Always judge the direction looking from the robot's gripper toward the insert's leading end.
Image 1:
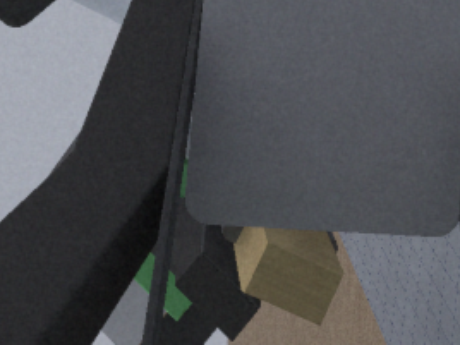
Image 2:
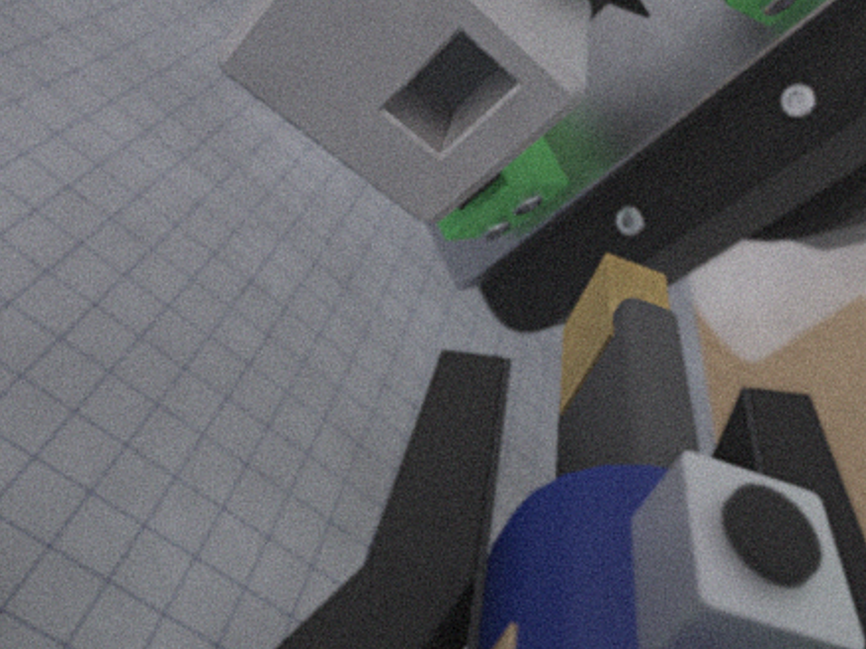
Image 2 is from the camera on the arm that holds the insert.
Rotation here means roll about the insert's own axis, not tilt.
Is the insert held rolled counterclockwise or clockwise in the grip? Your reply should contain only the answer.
clockwise

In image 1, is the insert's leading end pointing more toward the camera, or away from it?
toward

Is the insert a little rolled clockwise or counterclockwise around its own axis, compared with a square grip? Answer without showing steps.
clockwise
